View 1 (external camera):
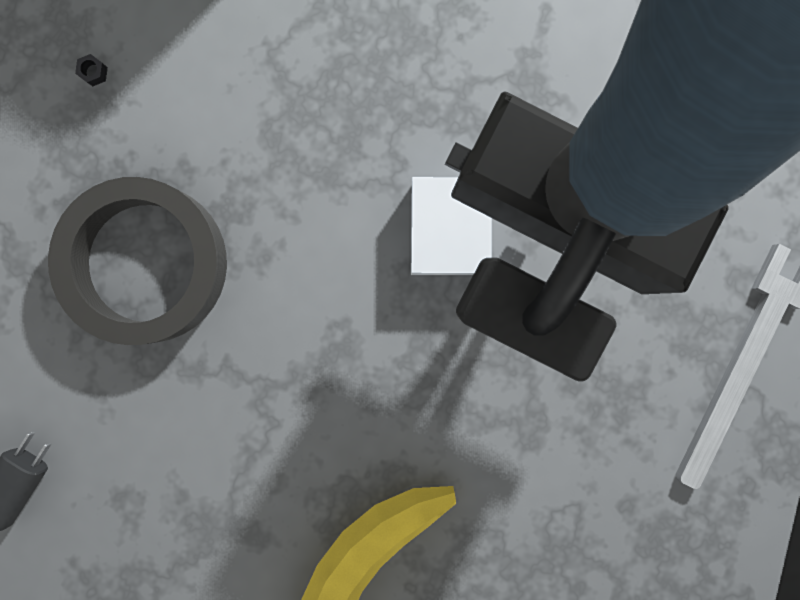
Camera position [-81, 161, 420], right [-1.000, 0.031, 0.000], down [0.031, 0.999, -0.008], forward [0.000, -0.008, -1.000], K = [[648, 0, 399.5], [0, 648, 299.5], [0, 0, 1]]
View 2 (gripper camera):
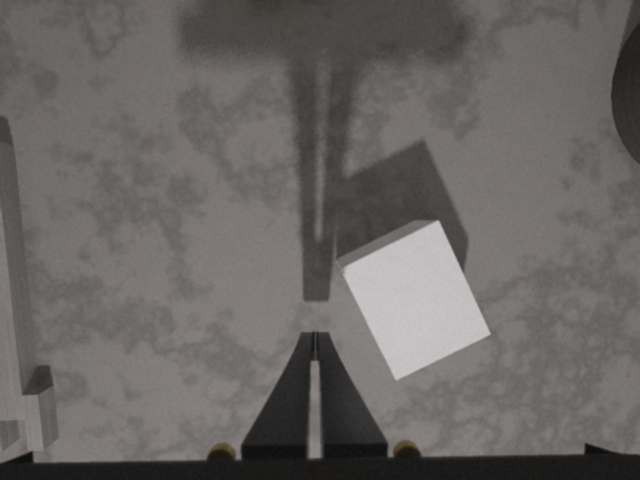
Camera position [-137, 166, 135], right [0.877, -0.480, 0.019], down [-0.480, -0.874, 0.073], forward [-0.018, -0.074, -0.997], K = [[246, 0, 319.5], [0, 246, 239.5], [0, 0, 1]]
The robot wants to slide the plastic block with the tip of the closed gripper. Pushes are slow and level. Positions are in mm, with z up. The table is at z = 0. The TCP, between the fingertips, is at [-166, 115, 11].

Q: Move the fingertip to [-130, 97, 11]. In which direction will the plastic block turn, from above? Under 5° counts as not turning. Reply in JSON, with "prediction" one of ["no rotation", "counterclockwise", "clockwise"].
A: {"prediction": "counterclockwise"}
